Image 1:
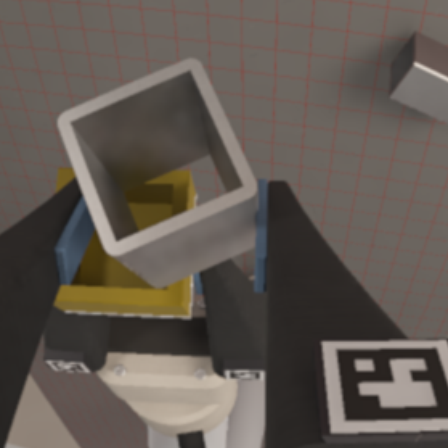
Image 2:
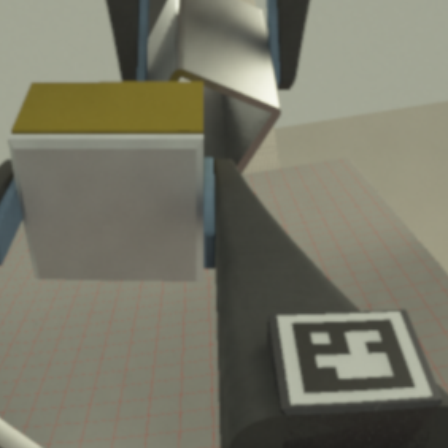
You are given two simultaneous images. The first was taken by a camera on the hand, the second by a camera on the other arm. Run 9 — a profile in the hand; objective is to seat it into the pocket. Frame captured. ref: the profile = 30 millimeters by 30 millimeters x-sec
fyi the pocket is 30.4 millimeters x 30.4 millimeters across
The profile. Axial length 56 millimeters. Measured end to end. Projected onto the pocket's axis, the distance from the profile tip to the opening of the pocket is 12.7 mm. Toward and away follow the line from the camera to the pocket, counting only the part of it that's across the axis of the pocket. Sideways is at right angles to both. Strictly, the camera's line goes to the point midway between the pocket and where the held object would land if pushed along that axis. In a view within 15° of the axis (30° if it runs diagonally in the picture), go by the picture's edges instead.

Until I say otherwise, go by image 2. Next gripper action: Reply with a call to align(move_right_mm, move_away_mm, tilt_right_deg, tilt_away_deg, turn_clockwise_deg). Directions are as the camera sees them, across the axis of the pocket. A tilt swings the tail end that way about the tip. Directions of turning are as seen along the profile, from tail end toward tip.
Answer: align(-20.5, -0.4, 1, 4, 25)

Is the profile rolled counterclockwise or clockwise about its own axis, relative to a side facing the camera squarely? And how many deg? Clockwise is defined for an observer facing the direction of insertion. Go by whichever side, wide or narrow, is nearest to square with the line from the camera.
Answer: counterclockwise, 27°

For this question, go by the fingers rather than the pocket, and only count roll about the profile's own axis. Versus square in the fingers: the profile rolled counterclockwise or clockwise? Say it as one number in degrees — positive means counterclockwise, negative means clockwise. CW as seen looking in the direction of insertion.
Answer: +25
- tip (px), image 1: (184,216)
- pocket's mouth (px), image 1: (117,234)
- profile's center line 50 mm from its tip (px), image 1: (158,162)
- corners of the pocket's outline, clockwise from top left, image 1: (70,181), (173,184), (167,289), (60,285)
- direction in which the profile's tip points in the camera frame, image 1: [0.01, 0.27, 0.96]
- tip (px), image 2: (205,132)
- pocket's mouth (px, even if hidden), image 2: (121,152)
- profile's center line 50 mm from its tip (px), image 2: (203,39)
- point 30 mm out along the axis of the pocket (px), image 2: (131,92)
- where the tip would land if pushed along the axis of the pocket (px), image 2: (205,160)
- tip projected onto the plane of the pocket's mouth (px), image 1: (189,228)

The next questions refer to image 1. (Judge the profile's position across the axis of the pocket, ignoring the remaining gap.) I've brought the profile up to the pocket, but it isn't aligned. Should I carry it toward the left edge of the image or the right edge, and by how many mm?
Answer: The left edge, 18.5 mm

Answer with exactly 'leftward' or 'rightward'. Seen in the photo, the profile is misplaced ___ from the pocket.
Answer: rightward
